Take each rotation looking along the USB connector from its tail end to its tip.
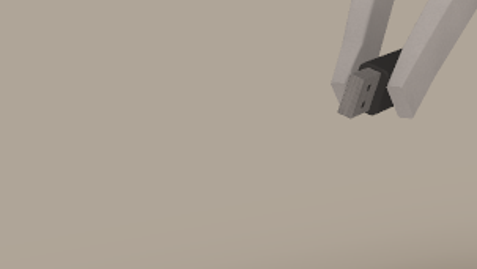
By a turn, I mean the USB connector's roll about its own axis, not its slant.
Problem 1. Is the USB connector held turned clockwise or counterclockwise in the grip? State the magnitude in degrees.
20.6 degrees counterclockwise
